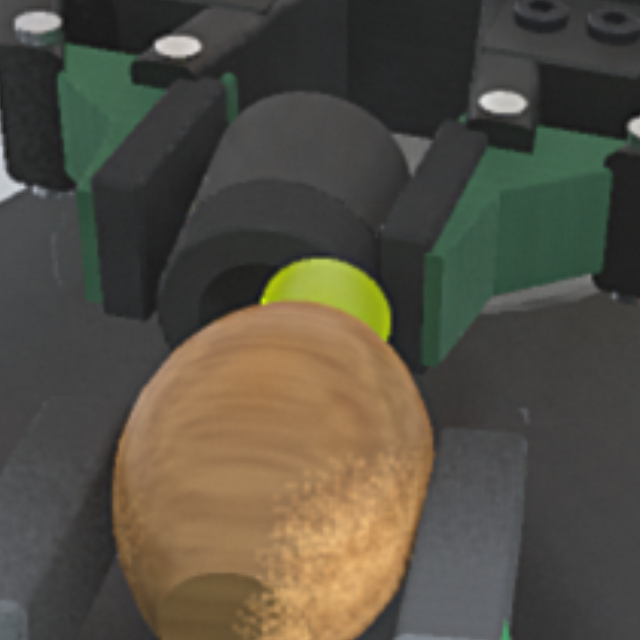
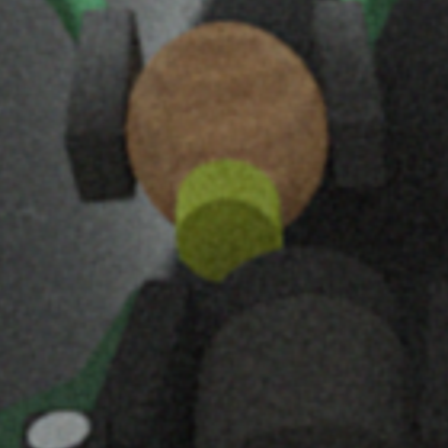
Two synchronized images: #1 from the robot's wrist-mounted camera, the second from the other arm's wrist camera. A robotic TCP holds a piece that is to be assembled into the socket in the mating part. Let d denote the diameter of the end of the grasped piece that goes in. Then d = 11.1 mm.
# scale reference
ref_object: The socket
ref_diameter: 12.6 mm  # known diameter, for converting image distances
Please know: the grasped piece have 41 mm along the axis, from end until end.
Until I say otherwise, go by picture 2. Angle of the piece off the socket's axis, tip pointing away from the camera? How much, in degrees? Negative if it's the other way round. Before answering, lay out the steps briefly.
Tip at (228, 242)
30 mm back along its center line: (229, 110)
If it were straight, that would be at (230, 114)
The difference has a component of 4.3 px closer to the camera
At about 7.35 px/mm, that's 4.3 / 7.35 = 0.6 mm
Its tail end leans asin(0.6 / 30) = 1° that way, so its tip points farther from the camera
So: +1

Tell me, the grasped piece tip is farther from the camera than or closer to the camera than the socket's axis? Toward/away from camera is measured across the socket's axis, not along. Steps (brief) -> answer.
Picture 2: tip at (228, 242), socket at (301, 327)
Picture 1: tip at (327, 311), socket at (266, 322)
Let g be the gap along the axis, d the offset away from picture 2's camera, and s the offset to the right in picture 2
s ≈ -7.3 mm
In picture 2 it looks 9.4 mm out along the axis: 0.59 g - 0.8 d - 0.04 s = 9.4
In picture 1 it looks -2.6 mm out along the axis: 0.58 g + 0.76 d + 0.29 s = -2.6
Solving: g = 7.2 mm, d = -6.1 mm
So: Closer
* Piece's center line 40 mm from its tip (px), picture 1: (237, 616)
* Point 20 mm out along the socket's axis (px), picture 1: (221, 454)
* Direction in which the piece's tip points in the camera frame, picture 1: [0.06, -0.60, 0.80]
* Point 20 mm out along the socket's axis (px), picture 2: (294, 227)
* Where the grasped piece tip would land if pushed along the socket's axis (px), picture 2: (227, 280)
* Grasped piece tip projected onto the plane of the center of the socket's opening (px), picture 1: (339, 268)
